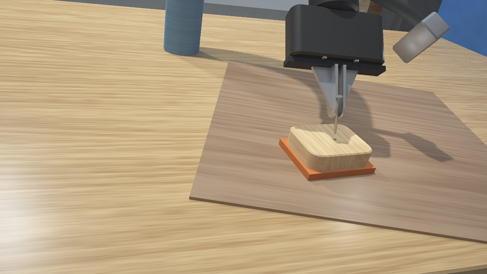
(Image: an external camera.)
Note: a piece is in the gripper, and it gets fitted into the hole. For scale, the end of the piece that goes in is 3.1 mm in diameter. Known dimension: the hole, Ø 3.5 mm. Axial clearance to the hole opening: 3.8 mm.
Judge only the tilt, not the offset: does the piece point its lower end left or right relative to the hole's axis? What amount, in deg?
right, 9°

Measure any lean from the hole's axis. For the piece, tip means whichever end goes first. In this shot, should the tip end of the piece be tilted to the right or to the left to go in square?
It should be tilted to the left.

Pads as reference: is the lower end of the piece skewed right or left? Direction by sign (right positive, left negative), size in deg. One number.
10

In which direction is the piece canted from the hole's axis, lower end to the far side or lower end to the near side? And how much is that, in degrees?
far side, 5°

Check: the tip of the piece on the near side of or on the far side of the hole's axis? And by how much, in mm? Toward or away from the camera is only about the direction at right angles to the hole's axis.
Can't tell exactly from this view: somewhere between 5 mm to the near side and 6 mm to the far side. I'd look again from closer, or from another side.

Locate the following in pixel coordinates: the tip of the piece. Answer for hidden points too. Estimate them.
x=334, y=134

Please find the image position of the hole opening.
x=335, y=139

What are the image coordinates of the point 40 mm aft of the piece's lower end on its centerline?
x=338, y=99

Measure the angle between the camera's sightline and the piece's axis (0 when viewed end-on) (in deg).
60°

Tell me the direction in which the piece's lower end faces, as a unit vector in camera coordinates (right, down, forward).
[0.02, 0.86, 0.51]

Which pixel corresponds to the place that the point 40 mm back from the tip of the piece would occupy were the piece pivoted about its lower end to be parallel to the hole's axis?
x=345, y=99
